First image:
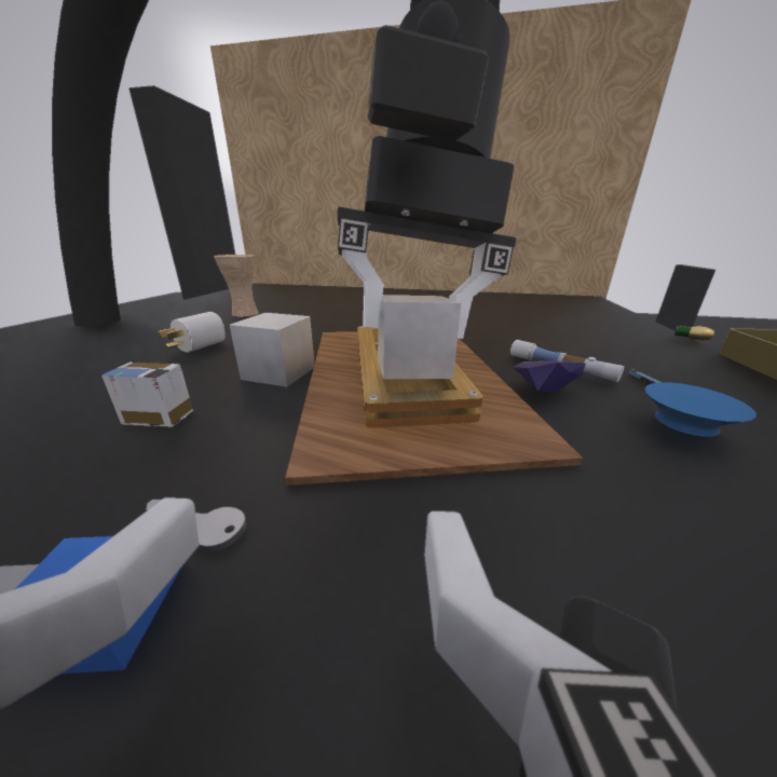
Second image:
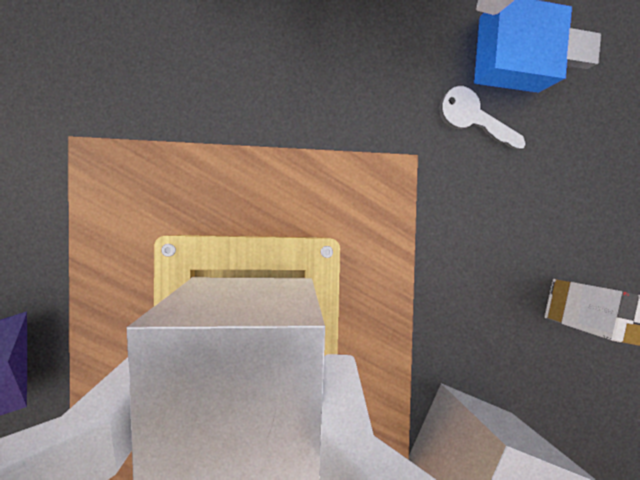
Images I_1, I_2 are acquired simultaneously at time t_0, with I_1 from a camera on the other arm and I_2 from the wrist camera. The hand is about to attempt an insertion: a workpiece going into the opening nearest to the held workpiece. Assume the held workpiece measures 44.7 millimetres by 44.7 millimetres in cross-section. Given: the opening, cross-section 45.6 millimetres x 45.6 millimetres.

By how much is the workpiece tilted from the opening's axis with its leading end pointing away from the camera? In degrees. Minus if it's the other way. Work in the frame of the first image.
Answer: -5
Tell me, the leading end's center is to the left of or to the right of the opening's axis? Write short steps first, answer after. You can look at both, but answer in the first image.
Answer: Leading end at [412, 368], opening at [415, 377]
Gap along the axis ≈ 5.8 mm
Pushed straight in, it lands at [412, 376]
Its miss has a component of 3.5 px to the left
Scale that way ≈ 1.44 px/mm
Offset = 3.5 / 1.44 = 2.4 mm
So: Left
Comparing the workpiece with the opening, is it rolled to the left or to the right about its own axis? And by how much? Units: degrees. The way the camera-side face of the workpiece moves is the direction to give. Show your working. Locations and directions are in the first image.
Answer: Across its leading end, its midline runs from [380, 368] to [444, 368]
Matched to the opening, that would run from [380, 368] to [444, 368]
So it's rolled about 0°
So: 0 degrees
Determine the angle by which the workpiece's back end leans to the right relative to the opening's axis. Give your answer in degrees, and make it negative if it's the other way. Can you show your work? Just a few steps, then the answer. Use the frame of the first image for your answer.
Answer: Leading end at [412, 368]
30 mm back along its center line: [414, 325]
If it were straight, that would be at [414, 325]
The difference has a component of 0.7 px to the right
At about 1.53 px/mm, that's 0.7 / 1.53 = 0.5 mm
Its back end leans asin(0.5 / 30) = 1° that way, so its leading end points to the left
So: 1
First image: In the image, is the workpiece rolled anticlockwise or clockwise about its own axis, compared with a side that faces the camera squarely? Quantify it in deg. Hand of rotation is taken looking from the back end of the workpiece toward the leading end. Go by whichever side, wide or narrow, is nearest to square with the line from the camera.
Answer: 11 degrees anticlockwise
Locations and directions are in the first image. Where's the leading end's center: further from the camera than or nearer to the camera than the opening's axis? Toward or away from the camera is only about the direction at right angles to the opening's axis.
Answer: Further
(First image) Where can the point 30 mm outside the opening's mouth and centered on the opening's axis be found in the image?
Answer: [417, 335]
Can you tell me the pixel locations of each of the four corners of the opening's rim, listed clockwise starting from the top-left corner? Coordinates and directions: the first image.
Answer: [380, 366], [439, 364], [457, 389], [386, 392]
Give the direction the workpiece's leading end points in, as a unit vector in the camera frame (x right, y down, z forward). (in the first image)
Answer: [-0.03, 0.94, 0.35]
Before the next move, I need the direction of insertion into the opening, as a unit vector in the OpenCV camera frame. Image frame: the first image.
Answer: [-0.01, 0.90, 0.43]
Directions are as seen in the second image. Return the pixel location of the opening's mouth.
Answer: [248, 325]
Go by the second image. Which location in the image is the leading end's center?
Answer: [252, 334]
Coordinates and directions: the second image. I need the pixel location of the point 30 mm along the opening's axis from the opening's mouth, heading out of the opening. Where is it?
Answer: [238, 355]
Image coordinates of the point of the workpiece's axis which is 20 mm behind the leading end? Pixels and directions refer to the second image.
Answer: [245, 360]
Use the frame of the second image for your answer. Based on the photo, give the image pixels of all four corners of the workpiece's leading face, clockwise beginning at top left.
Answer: [192, 277], [311, 278], [308, 386], [194, 389]
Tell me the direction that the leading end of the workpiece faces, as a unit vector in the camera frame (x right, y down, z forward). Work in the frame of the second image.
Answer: [-0.09, -0.12, 0.99]
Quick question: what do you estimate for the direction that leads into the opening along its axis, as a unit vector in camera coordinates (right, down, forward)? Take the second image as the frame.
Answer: [-0.13, -0.04, 0.99]
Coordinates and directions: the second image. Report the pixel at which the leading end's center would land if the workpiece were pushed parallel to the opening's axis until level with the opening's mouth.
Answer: [254, 329]
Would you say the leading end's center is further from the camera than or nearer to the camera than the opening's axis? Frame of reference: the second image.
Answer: Further
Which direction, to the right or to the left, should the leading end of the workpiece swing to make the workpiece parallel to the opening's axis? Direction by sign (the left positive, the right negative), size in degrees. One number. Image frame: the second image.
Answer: 1
